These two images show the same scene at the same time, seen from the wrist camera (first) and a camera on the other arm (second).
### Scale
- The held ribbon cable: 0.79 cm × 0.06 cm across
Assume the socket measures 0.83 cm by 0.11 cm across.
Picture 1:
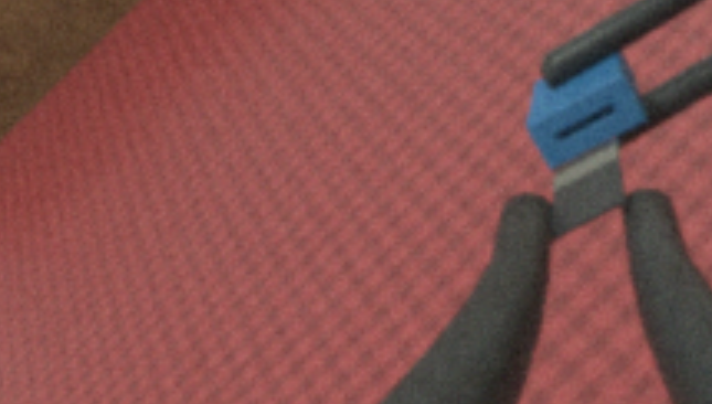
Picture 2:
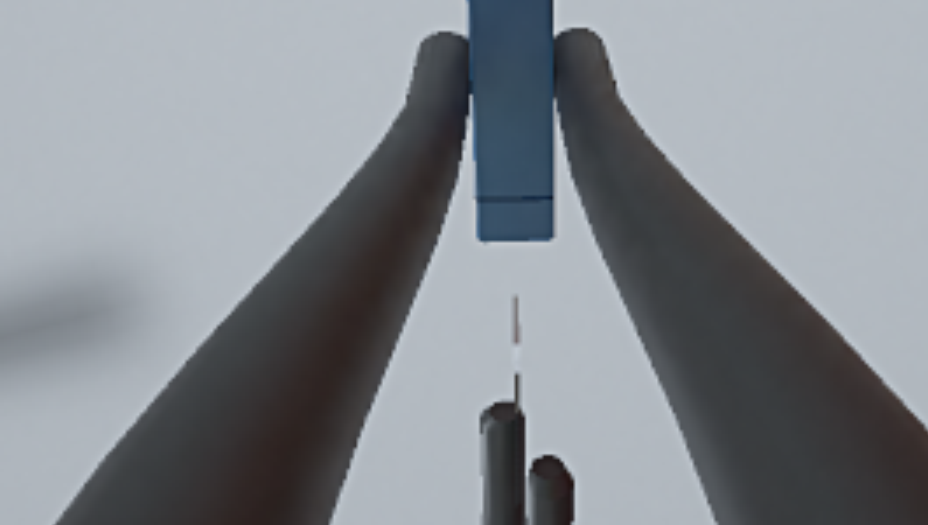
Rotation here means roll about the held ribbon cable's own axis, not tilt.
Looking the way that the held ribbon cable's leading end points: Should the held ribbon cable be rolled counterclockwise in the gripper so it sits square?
No
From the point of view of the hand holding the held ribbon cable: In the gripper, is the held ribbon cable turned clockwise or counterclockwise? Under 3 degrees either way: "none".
Counterclockwise
